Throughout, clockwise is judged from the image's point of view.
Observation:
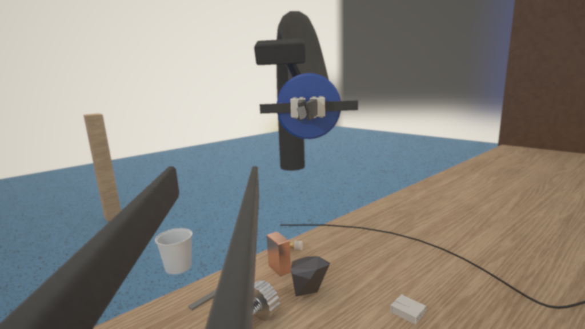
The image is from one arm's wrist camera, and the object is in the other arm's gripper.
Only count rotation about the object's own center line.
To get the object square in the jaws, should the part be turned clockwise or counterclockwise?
Clockwise
